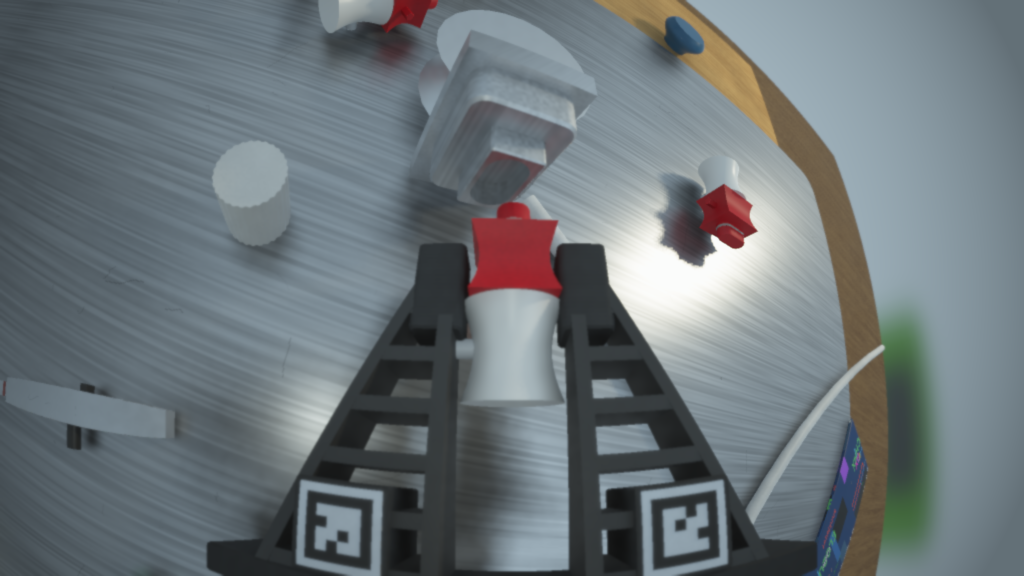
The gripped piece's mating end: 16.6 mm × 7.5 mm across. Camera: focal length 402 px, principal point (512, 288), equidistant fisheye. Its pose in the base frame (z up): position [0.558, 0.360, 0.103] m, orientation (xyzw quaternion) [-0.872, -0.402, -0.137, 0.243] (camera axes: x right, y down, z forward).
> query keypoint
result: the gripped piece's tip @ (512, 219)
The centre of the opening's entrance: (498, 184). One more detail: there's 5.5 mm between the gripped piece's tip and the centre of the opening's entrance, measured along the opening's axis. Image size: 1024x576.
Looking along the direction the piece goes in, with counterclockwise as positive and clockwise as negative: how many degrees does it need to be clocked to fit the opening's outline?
-23°
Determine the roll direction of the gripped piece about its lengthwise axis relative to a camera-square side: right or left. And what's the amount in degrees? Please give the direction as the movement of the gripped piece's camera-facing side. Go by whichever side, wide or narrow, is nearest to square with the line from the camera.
3 deg right
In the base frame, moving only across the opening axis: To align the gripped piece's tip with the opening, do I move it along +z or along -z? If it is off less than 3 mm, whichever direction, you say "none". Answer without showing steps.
+z
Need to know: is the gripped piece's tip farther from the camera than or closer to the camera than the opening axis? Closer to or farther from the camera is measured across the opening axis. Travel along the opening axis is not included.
farther
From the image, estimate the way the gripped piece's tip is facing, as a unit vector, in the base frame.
[-0.70, 0.71, 0.00]
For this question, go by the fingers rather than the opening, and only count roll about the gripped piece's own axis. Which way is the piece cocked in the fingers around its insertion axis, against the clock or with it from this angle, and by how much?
With the clock, 3°
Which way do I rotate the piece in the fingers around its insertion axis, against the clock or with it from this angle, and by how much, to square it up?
Against the clock, 3°
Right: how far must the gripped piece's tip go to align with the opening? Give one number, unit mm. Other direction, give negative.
-3
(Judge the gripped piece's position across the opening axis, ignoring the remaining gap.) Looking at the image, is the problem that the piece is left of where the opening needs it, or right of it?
It's right of it.
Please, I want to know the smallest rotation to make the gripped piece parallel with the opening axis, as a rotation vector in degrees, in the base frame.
[0, 0, 0]
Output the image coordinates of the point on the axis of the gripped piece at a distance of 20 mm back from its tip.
(512, 300)
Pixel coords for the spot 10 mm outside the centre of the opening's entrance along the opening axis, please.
(498, 221)
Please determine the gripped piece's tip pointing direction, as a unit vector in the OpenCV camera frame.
[0.00, -0.94, 0.35]
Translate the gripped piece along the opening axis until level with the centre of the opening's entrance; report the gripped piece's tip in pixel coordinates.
(512, 200)
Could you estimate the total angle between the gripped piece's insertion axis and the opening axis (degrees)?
0
